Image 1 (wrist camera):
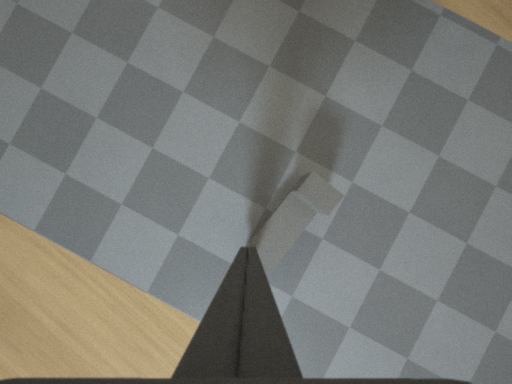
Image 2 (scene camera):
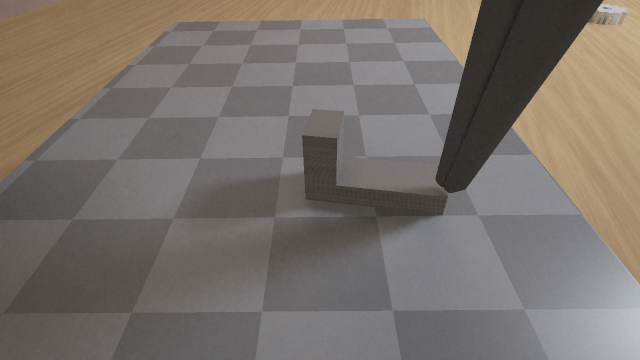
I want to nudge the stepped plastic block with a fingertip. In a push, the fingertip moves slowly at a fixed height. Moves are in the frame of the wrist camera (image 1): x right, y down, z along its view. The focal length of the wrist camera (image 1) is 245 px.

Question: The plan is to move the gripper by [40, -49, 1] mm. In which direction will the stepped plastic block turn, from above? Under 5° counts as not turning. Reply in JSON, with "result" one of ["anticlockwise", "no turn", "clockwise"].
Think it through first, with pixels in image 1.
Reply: The push goes from [248, 252] to [302, 185].
In image 1, it goes mostly up.
The center of mass is at [296, 212].
The push's line passes left of the center of mass.
Pushing up, left of the center of mass, turns it clockwise.
Answer: {"result": "clockwise"}

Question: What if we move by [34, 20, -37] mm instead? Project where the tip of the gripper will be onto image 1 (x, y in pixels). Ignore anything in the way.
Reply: [305, 303]

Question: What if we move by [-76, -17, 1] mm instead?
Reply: [144, 228]

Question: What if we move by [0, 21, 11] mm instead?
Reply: [248, 276]

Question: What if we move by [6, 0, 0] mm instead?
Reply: [256, 252]
